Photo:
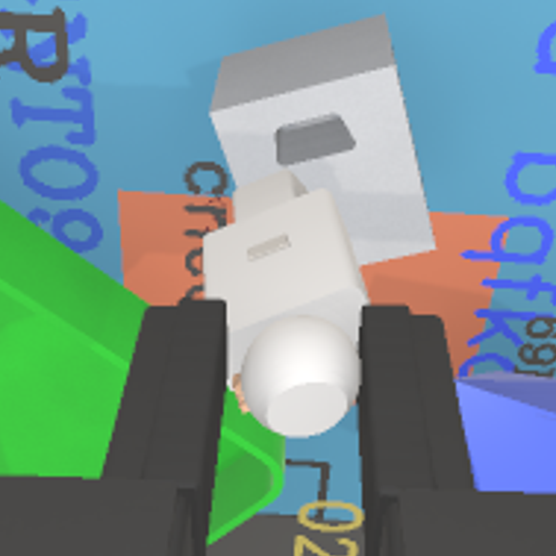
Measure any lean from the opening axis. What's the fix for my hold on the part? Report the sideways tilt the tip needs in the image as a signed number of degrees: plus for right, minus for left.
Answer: 8°
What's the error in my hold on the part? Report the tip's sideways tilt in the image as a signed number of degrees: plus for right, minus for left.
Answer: -8°
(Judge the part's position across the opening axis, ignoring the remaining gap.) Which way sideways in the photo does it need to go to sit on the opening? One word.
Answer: right
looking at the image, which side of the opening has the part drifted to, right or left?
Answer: left
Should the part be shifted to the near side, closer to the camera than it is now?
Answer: Yes
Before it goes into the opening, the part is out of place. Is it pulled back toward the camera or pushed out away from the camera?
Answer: Pushed out
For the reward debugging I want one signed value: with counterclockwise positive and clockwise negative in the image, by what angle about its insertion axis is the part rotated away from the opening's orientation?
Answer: 6°
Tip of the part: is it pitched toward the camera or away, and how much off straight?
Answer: Away, 3°
